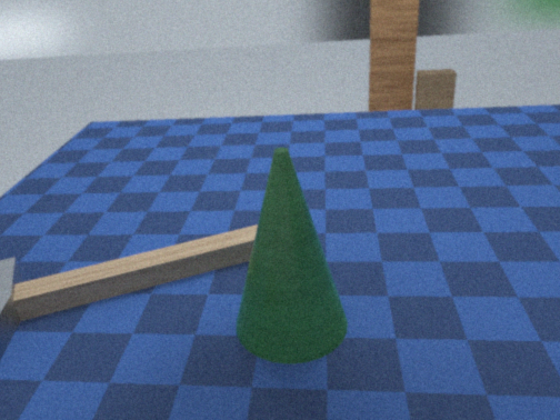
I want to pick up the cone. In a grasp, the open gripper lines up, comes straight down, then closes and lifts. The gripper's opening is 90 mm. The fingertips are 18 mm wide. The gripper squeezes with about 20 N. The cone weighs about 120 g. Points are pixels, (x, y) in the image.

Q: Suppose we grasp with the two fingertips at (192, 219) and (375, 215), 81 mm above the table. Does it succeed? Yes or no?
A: No
